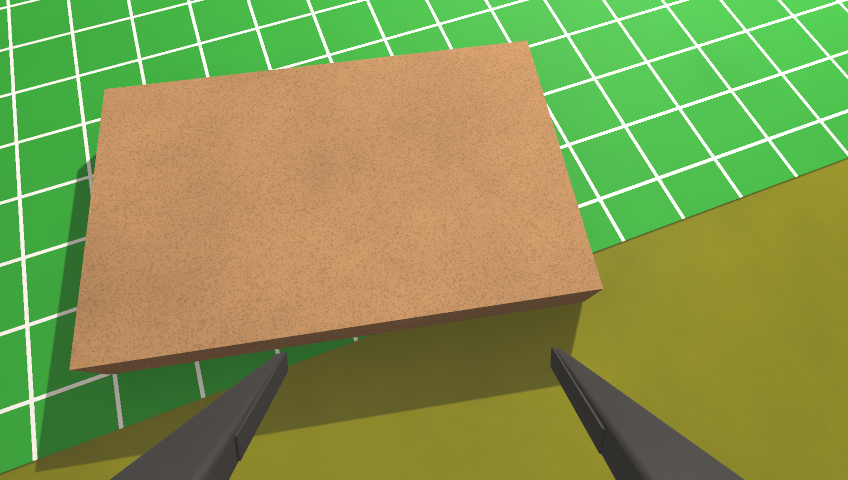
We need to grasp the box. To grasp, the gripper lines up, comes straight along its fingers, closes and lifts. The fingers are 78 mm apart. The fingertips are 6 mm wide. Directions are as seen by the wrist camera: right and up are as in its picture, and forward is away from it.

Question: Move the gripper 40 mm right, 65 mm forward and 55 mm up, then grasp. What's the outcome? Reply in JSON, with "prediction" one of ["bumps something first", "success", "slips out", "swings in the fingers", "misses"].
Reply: {"prediction": "bumps something first"}

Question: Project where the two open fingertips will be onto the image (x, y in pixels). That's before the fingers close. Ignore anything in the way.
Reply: [424, 195] and [600, 193]

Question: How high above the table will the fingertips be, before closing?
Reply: 19 mm
